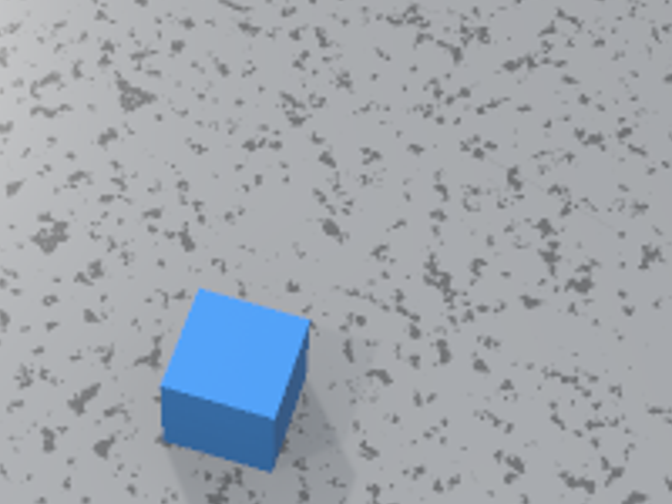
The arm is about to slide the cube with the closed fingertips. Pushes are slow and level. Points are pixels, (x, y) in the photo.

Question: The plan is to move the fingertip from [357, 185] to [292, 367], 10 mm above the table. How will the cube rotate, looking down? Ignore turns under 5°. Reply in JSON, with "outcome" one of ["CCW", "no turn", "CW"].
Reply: {"outcome": "CW"}
